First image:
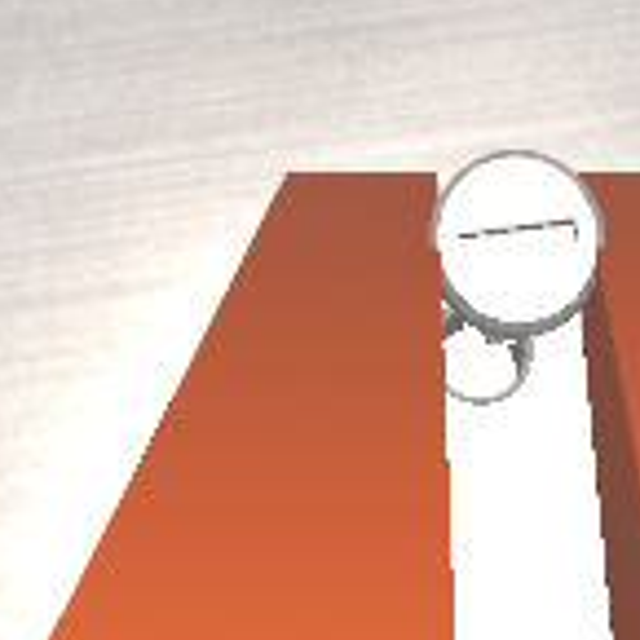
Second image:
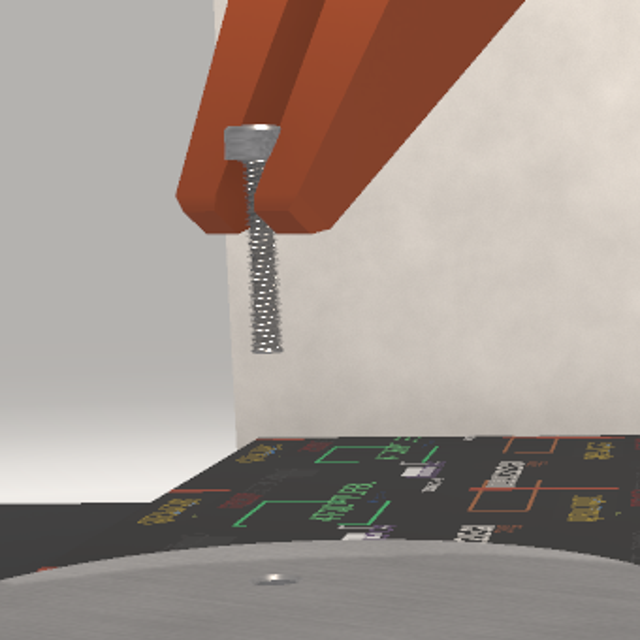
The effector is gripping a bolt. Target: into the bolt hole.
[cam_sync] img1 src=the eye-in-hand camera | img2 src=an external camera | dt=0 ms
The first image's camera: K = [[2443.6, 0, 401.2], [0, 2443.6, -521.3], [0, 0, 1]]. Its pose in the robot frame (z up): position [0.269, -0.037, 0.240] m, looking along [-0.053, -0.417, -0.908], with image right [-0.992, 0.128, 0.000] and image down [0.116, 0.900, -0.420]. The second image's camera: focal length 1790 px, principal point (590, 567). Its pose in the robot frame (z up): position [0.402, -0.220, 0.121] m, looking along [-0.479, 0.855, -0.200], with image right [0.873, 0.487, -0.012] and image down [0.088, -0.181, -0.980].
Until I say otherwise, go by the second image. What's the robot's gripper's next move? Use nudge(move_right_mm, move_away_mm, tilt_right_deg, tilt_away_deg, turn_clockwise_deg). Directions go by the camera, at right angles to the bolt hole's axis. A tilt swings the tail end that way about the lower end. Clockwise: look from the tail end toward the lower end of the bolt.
nudge(-0.3, -0.3, 0, 0, 0)
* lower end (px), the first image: (496, 307)
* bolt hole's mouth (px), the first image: (480, 349)
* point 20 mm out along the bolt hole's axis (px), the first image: (491, 315)
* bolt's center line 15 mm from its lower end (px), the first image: (507, 271)
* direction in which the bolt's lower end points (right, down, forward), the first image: [0.00, 0.42, 0.91]
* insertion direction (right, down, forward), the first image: [0.00, 0.42, 0.91]
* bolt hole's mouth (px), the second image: (275, 579)
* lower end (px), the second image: (267, 352)
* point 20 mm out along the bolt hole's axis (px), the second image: (268, 418)
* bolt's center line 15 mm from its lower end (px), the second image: (261, 225)
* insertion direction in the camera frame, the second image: [0.01, 0.98, 0.20]
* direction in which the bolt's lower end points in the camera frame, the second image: [0.01, 0.98, 0.20]
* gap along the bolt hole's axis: 27.9 mm
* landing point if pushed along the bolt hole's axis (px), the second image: (278, 579)
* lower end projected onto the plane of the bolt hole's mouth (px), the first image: (481, 356)
